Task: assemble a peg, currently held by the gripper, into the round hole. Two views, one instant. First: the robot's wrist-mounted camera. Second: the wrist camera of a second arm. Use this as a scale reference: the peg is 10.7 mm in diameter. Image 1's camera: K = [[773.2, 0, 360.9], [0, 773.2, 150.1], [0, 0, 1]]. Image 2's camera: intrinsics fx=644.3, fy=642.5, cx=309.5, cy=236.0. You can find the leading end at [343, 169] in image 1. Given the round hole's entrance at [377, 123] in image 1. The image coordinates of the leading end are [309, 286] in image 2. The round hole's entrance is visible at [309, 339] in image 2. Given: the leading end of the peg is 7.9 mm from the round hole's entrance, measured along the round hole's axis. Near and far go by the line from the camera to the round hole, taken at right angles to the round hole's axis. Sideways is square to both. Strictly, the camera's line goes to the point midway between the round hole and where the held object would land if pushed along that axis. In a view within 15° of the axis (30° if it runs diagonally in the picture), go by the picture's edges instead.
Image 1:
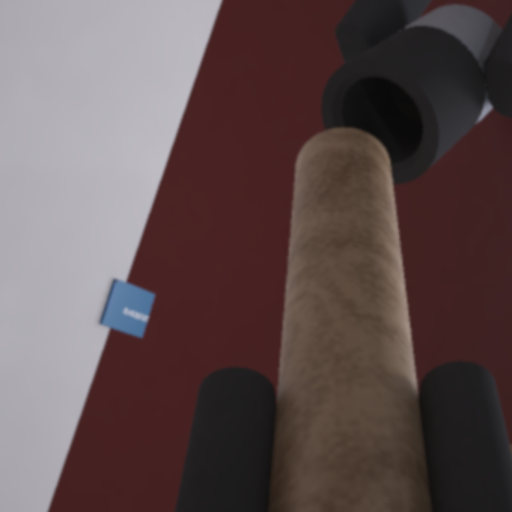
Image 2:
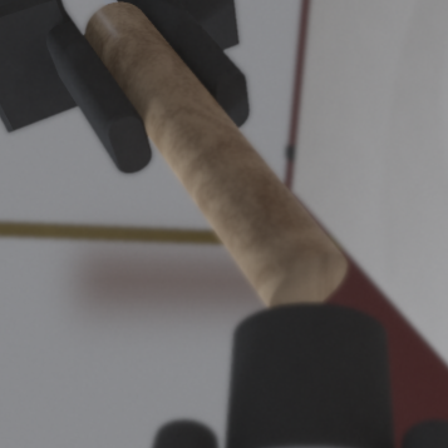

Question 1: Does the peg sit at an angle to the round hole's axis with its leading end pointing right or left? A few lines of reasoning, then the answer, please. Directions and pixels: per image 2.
Leading end at [309, 286]
50 mm back along its center line: [136, 58]
If it were straight, that would be at [309, 18]
The difference has a component of 170.2 px left
At about 6.34 px/mm, that's 170.2 / 6.34 = 26.8 mm
Its tail end leans asin(26.8 / 50) = 32° that way, so its leading end points right
Answer: right

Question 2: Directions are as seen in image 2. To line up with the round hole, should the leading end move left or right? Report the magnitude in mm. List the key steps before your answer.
Leading end at [309, 286], round hole at [309, 339]
Gap along the axis ≈ 7.9 mm
Pushed straight in, it lands at [309, 349]
Its miss has a component of 0.5 px left
Scale that way ≈ 9.34 px/mm
Offset = 0.5 / 9.34 = 0.1 mm
Answer: 0.1 mm right

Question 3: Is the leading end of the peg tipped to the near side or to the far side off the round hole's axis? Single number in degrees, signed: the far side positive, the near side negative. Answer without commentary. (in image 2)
-2

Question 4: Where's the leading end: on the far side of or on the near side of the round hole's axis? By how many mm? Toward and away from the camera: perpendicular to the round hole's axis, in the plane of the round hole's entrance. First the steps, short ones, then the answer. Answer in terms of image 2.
Image 2: leading end at [309, 286], round hole at [309, 339]
Image 1: leading end at [343, 169], round hole at [377, 123]
Let g be the gap along the axis, d the offset away from image 2's camera, and s the offset to the right in image 2
s ≈ -0.1 mm
In image 2 it looks 6.1 mm out along the axis: 0.9 g - 0.44 d = 6.1
In image 1 it looks 6.2 mm out along the axis: 0.62 g + 0.56 d + 0.55 s = 6.2
Solving: g = 7.9 mm, d = 2.4 mm
Answer: 2.4 mm to the far side
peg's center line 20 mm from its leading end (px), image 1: [345, 284]
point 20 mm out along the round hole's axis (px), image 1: [278, 199]
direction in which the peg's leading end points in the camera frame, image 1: [-0.03, -0.50, 0.86]
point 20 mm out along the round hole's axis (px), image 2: [309, 192]
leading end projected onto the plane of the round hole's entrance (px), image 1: [377, 141]
